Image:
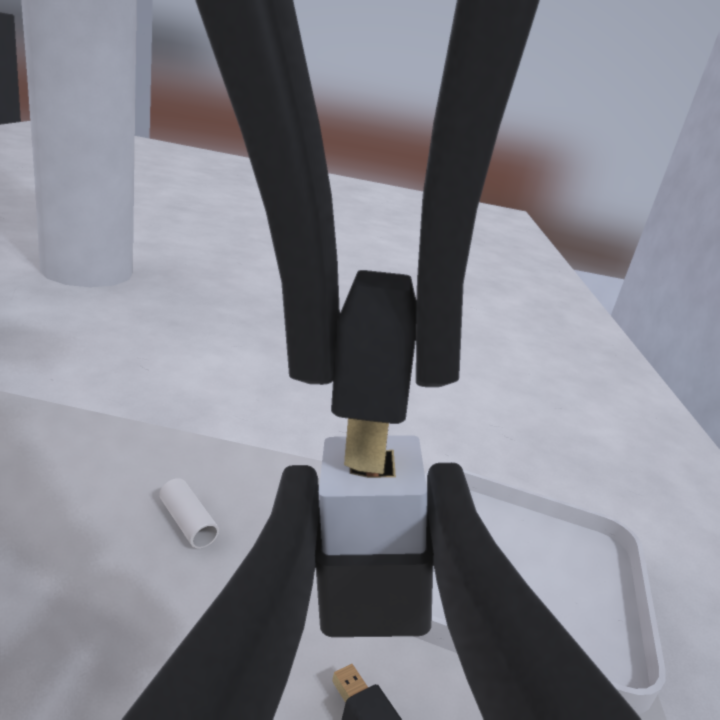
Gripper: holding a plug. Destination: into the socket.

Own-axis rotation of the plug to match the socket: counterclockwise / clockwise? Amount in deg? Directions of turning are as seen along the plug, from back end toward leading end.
counterclockwise, 6 degrees
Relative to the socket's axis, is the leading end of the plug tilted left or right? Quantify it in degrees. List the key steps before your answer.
Leading end at (365, 460)
30 mm back along its center line: (379, 308)
If it were straight, that would be at (361, 309)
The difference has a component of 18.9 px right
At about 5.97 px/mm, that's 18.9 / 5.97 = 3.2 mm
Its back end leans asin(3.2 / 30) = 6° that way, so its leading end points left
=> left, 6 degrees
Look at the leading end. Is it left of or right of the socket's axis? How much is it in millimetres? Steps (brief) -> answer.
Leading end at (365, 460), socket at (372, 463)
Gap along the axis ≈ 0.9 mm
Pushed straight in, it lands at (365, 464)
Its miss has a component of 7.1 px left
Scale that way ≈ 5.32 px/mm
Offset = 7.1 / 5.32 = 1.3 mm
=> left, 1.3 mm
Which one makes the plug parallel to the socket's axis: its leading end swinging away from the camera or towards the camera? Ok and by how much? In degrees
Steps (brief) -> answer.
Leading end at (365, 460)
30 mm back along its center line: (379, 308)
If it were straight, that would be at (361, 309)
The difference has a component of 1.0 px away from the camera
At about 2.01 px/mm, that's 1.0 / 2.01 = 0.5 mm
Its back end leans asin(0.5 / 30) = 1° that way, so its leading end points towards the camera
=> away, 1 degree
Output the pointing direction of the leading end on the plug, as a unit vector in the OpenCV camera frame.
[-0.08, 0.91, 0.40]
